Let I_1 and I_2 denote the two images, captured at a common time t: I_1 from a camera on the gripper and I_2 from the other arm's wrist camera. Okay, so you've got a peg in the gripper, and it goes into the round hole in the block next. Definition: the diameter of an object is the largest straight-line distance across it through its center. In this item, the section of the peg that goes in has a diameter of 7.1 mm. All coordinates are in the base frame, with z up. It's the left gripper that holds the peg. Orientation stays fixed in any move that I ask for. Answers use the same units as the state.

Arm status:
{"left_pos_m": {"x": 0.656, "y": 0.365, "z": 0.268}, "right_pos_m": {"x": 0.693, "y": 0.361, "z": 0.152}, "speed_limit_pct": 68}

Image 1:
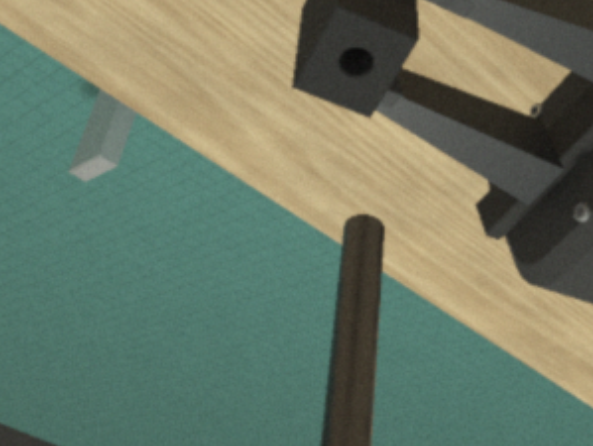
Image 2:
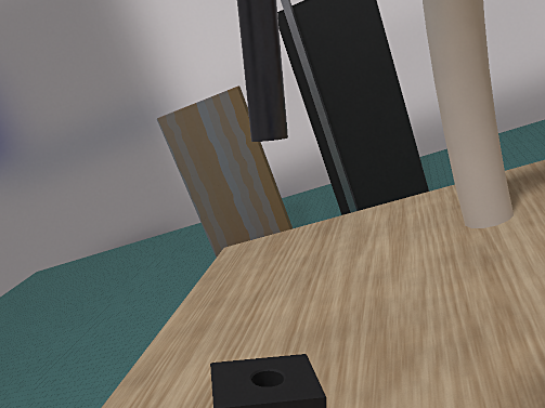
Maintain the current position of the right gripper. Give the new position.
{"x": 0.693, "y": 0.361, "z": 0.152}
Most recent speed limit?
68%
